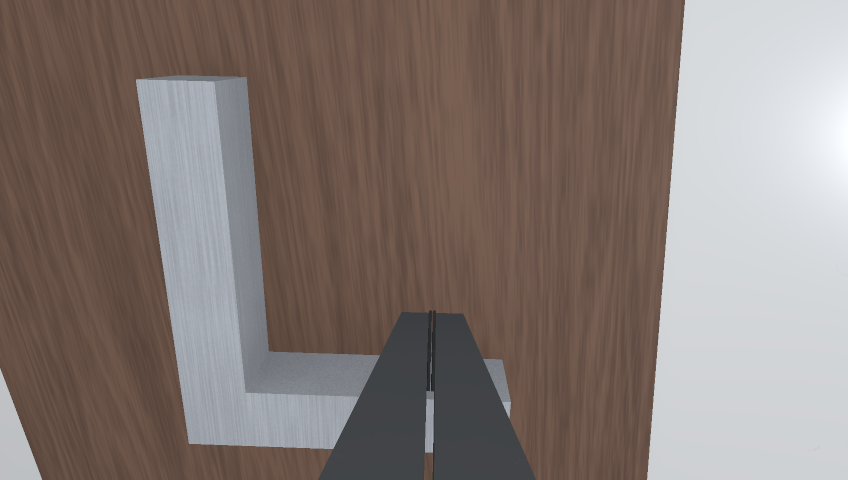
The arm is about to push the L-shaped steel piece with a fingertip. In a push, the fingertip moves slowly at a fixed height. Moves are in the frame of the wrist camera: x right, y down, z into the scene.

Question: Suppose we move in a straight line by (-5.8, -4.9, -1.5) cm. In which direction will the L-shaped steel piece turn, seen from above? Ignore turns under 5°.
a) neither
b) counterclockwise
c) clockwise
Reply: b

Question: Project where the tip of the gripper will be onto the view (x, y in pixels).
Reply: (188, 135)

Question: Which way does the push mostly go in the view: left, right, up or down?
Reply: left

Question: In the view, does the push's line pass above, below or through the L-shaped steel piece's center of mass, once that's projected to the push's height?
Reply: Above it

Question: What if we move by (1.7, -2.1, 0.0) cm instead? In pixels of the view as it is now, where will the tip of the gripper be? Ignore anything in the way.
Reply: (496, 249)

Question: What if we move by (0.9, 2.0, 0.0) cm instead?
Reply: (466, 407)
